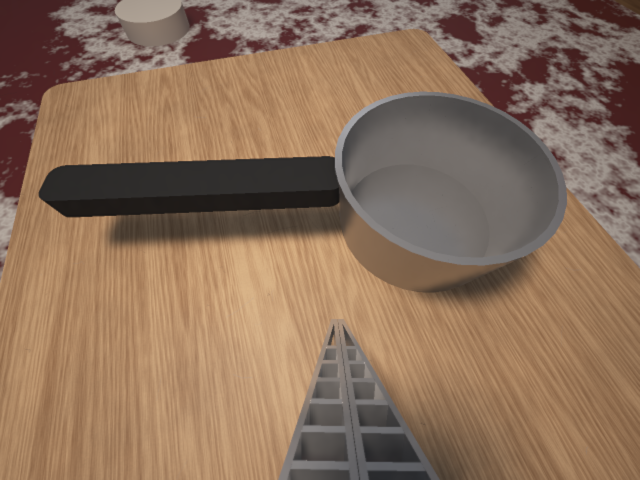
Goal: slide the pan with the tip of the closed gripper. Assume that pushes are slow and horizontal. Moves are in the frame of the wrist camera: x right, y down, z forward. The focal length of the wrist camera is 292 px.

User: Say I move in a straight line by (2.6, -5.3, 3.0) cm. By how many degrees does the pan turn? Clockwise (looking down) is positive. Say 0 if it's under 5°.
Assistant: 9

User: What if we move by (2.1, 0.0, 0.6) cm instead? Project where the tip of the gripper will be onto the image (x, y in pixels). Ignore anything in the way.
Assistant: (375, 319)

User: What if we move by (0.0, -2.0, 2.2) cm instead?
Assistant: (335, 277)

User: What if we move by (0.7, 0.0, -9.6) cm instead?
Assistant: (408, 474)

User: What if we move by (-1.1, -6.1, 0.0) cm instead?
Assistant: (316, 202)

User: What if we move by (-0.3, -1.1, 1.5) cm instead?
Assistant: (330, 296)
